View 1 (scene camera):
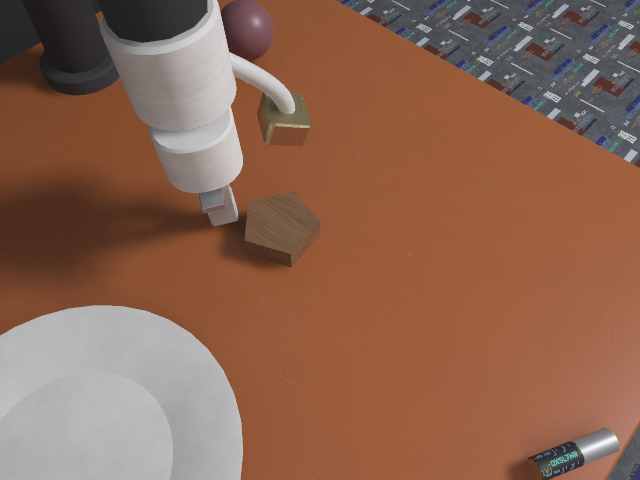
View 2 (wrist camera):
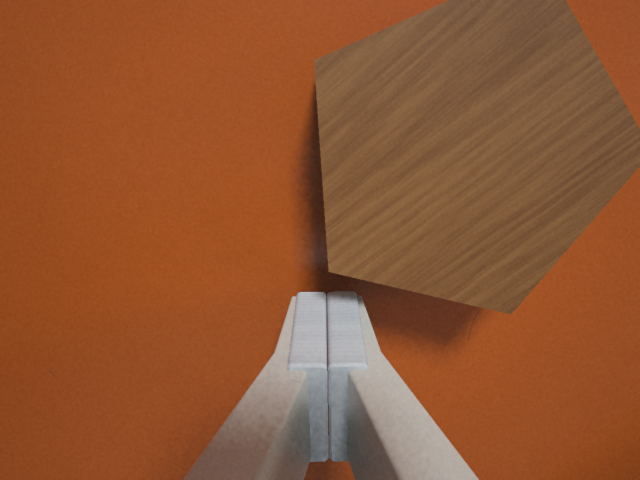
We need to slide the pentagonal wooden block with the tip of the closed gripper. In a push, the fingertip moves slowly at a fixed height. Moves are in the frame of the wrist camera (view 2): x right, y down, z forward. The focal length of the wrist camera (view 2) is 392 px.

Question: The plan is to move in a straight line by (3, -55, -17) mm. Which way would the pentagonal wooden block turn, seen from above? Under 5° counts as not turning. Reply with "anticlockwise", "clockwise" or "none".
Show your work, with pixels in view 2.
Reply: The push goes from (327, 332) to (340, 116).
In view 2, it goes mostly up.
The center of mass is at (450, 158). Projected to the push's height, it's at (446, 157).
The push's line passes left of the center of mass.
Pushing up, left of the center of mass, turns it clockwise.
Answer: clockwise

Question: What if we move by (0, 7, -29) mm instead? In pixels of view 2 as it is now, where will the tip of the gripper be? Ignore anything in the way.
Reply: (329, 399)
